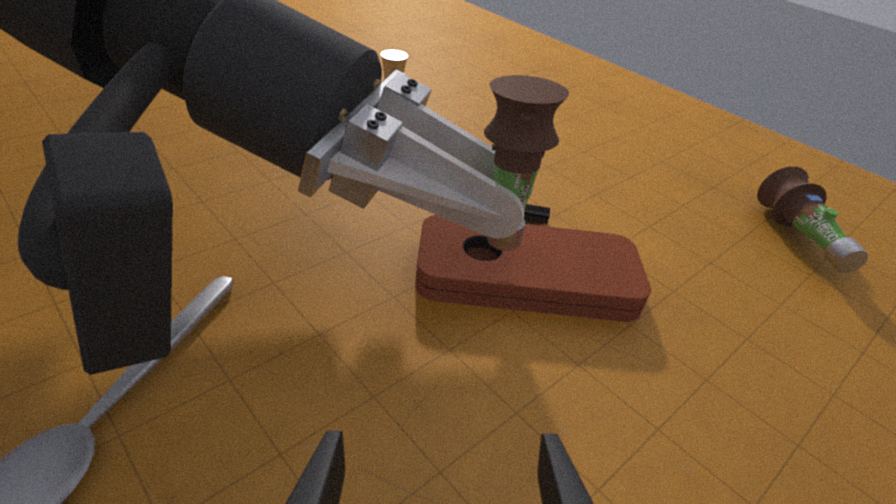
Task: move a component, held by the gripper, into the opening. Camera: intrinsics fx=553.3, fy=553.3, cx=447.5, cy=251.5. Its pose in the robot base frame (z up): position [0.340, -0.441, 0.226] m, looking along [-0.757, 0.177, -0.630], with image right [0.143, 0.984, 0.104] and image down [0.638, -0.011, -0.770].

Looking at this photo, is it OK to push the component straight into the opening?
Not yet. Swing the component's top 2 degrees right and 3 degrees to the near side, pivoting on its tip. Shift the component 9.1 mm left and 6.6 mm to the far side. Then push it straight in.
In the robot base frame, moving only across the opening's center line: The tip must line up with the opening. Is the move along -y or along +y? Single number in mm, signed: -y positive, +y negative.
+6.5
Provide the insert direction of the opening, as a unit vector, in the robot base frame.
[0.00, 0.00, -1.00]
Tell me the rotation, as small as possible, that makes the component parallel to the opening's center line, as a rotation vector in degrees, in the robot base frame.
[-1, 4, 0]
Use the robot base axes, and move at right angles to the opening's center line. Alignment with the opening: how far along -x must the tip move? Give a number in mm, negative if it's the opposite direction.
+9.2
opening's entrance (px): [482, 247]
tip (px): [504, 240]
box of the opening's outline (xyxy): [464, 236, 501, 260]
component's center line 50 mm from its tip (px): [521, 138]
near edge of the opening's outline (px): [480, 259]
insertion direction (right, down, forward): [-0.10, 0.77, 0.63]
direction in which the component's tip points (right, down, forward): [-0.07, 0.81, 0.59]
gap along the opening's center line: 11.4 mm
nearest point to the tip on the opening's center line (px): [486, 228]
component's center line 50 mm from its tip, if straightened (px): [525, 141]
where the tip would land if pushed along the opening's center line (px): [500, 260]
